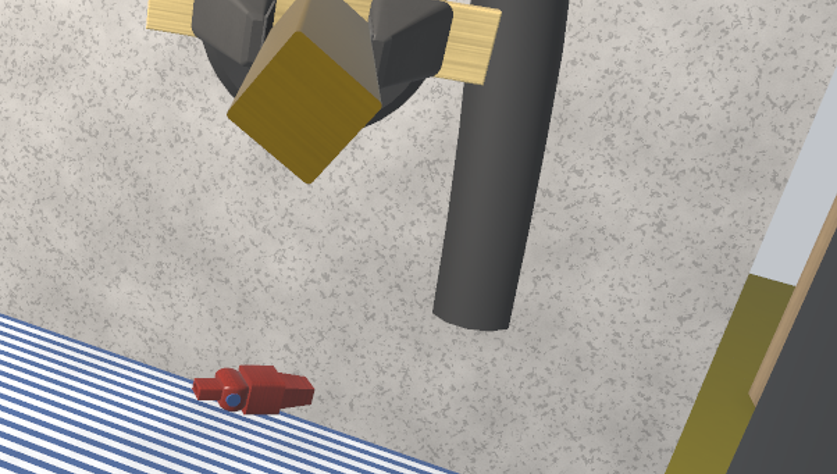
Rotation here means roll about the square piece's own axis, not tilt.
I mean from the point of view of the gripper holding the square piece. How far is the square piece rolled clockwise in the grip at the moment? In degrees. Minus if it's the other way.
-32
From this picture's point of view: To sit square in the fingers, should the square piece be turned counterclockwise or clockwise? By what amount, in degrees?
Counterclockwise, 32 degrees
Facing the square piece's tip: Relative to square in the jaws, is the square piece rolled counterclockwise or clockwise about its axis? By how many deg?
Clockwise, 32 degrees
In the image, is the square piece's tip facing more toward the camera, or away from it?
Toward
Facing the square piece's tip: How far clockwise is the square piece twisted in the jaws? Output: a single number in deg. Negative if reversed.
32
